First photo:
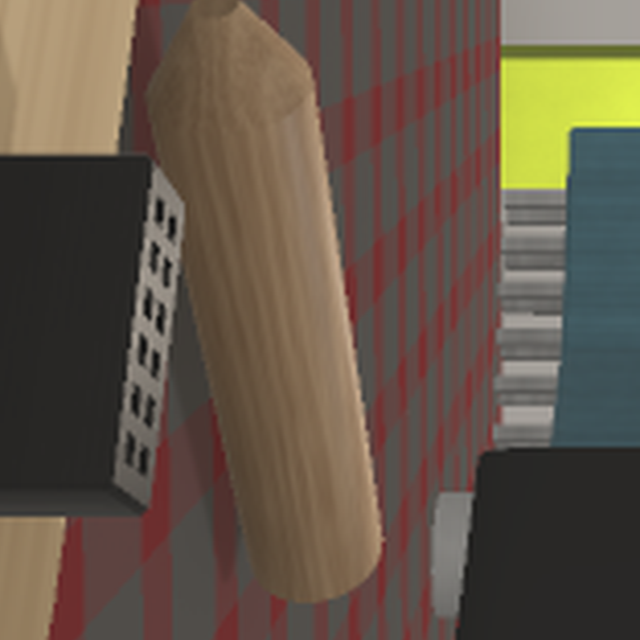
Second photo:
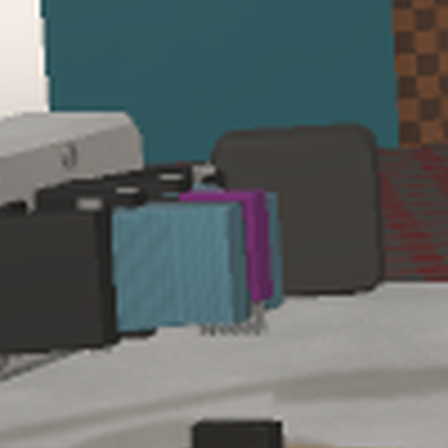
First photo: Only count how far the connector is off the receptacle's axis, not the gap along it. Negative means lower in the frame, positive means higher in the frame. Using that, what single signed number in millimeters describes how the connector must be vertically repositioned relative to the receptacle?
-0.7 mm
